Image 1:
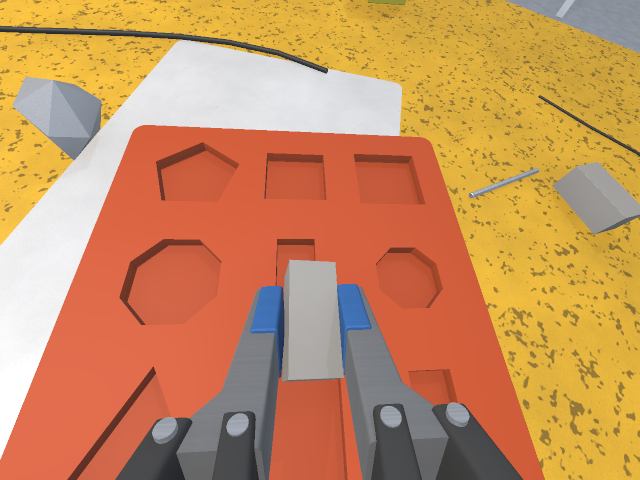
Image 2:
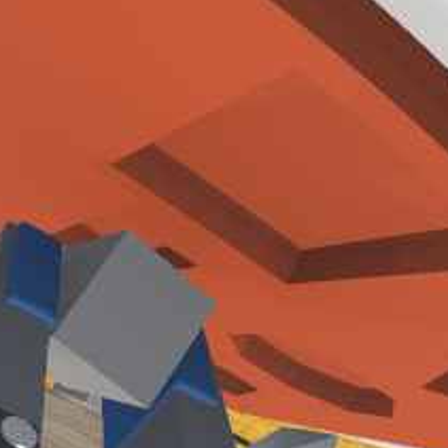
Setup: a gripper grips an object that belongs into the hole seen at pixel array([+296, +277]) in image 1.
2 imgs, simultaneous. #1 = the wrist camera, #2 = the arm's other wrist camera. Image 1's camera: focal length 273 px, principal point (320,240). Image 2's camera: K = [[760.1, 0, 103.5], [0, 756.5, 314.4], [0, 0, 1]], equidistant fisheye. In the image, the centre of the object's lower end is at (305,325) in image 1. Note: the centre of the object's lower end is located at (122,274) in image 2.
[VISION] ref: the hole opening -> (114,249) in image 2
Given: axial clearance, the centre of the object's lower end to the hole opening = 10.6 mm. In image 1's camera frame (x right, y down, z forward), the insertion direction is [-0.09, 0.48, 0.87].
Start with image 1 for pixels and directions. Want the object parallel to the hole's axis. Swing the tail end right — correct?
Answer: no
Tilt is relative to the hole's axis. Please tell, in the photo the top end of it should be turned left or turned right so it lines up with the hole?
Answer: left
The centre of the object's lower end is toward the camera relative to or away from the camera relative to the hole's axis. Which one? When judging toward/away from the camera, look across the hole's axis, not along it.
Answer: toward
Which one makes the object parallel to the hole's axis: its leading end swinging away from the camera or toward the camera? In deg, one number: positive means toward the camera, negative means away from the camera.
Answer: -1
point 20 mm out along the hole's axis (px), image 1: (296,261)
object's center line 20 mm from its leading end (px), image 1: (314,314)
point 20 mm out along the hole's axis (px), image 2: (72,328)
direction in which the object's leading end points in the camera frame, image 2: [0.56, -0.80, 0.21]
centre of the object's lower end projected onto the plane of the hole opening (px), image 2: (148,226)
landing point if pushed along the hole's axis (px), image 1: (304,329)
